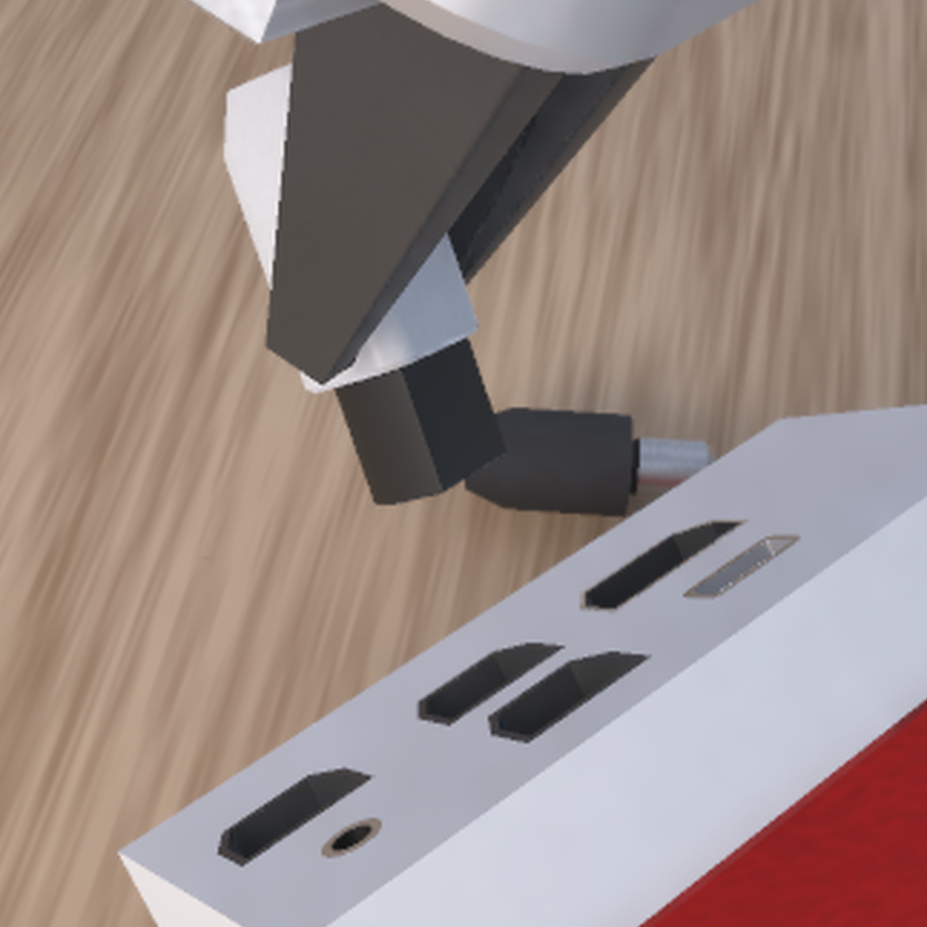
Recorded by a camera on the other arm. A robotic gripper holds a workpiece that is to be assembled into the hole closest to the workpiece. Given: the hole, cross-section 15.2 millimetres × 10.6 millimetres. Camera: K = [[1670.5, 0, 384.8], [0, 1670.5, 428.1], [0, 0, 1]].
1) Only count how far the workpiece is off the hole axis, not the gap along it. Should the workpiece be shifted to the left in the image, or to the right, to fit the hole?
It should be shifted to the right.
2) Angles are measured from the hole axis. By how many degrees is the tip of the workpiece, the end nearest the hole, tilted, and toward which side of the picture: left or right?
6.8° to the left
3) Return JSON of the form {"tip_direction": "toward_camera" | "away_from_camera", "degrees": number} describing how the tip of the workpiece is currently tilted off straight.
{"tip_direction": "toward_camera", "degrees": 3.0}
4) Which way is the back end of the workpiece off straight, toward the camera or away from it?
Away from the camera, by 3.0°.
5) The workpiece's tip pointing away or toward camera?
toward
